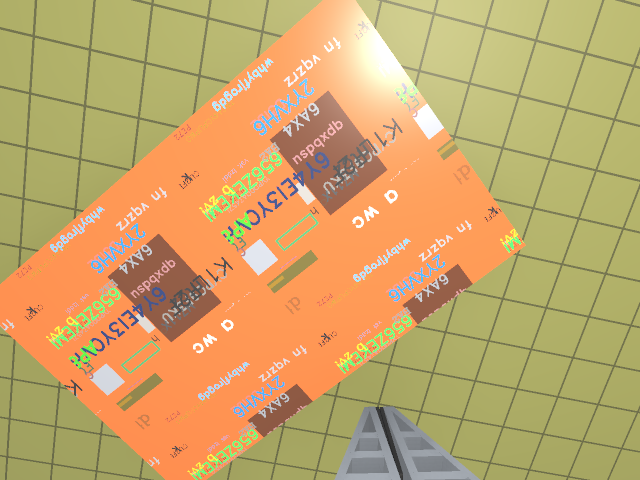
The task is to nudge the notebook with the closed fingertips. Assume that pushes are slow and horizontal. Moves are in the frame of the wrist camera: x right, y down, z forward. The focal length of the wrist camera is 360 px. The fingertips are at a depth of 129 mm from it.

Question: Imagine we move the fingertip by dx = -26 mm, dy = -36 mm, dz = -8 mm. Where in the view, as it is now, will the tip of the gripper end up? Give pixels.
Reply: [305, 319]

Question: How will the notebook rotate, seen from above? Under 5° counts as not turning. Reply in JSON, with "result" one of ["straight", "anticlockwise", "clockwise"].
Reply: {"result": "straight"}

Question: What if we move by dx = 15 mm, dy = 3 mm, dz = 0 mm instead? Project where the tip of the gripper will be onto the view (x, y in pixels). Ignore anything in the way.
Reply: [421, 423]
